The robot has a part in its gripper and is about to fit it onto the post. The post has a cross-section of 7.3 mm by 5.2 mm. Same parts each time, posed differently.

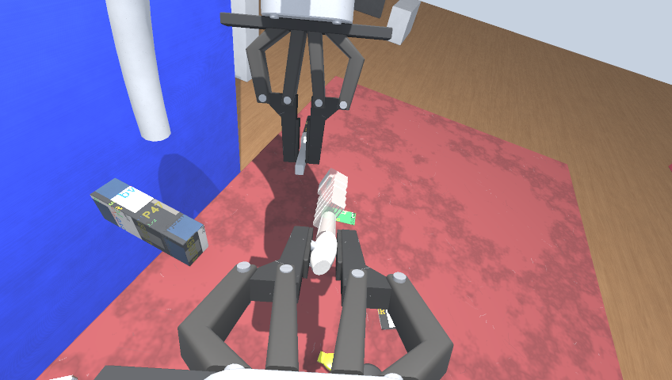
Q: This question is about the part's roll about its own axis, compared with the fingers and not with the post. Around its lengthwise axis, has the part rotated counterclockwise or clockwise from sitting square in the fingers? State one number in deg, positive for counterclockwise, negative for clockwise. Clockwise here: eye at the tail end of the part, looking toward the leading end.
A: -27
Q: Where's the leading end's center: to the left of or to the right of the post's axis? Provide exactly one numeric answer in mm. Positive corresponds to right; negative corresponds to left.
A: 22.3
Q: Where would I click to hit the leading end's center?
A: (333, 180)

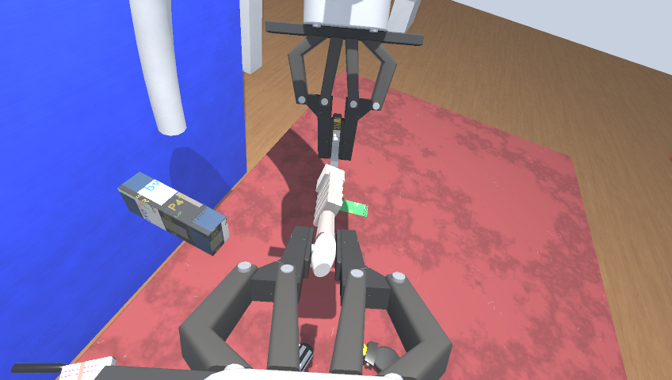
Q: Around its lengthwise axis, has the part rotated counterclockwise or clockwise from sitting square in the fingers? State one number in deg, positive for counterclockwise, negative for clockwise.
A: -20
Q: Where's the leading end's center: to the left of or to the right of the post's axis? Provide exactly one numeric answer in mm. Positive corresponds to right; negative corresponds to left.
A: -1.5
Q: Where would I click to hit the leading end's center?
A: (330, 176)

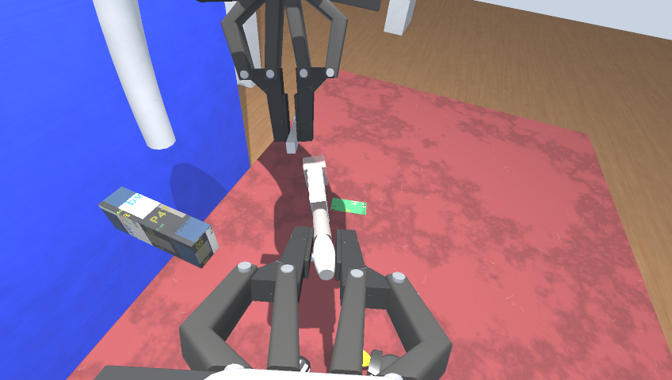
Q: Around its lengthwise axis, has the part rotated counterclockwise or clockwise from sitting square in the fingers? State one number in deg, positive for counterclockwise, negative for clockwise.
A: 8
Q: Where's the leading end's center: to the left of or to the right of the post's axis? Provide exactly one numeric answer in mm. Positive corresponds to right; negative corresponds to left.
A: 16.3
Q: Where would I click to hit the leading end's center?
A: (314, 165)

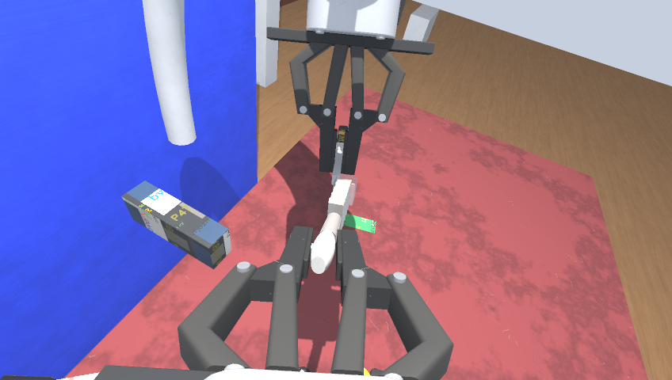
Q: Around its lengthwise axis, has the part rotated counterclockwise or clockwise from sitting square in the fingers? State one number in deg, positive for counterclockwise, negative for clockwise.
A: 0
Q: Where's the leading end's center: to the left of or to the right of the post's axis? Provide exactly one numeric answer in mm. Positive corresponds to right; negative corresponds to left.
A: 6.8
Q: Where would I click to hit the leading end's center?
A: (346, 185)

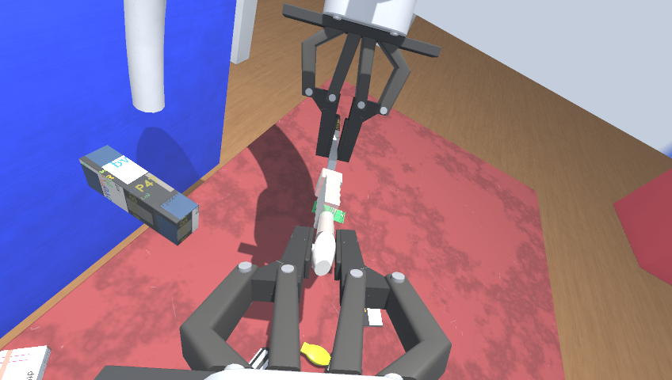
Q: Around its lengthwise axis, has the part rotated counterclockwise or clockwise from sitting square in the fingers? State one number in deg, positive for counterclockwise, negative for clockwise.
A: -15
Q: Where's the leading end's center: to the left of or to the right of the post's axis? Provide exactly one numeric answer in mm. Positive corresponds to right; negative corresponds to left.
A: -1.2
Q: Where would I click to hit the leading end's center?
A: (329, 180)

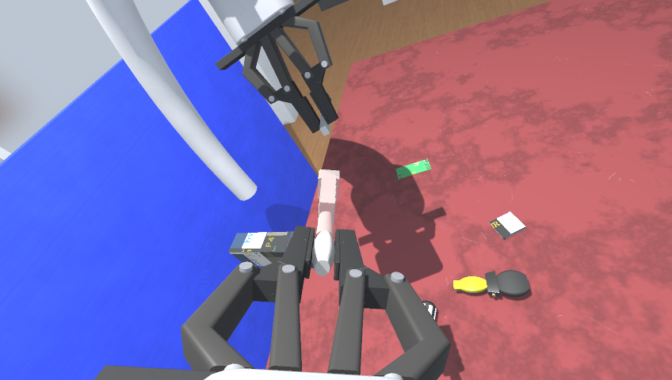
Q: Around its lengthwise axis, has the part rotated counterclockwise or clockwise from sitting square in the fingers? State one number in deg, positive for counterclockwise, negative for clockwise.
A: 0
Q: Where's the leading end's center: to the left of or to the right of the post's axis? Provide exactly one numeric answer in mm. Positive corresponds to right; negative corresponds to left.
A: 3.7
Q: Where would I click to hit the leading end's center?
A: (329, 179)

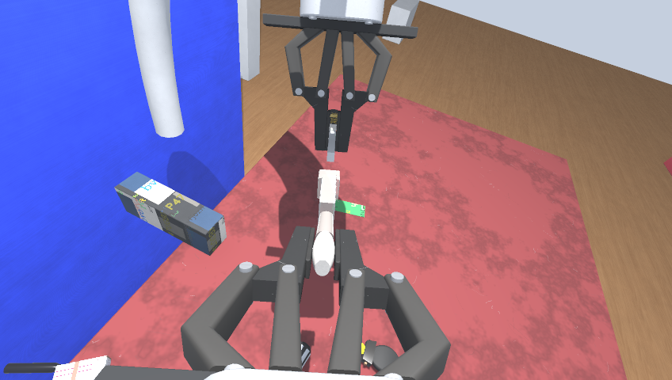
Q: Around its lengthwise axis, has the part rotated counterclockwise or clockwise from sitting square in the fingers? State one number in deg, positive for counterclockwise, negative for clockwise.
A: 0
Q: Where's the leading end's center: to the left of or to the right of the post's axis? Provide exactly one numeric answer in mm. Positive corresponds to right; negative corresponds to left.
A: 0.0
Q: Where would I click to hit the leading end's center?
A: (329, 179)
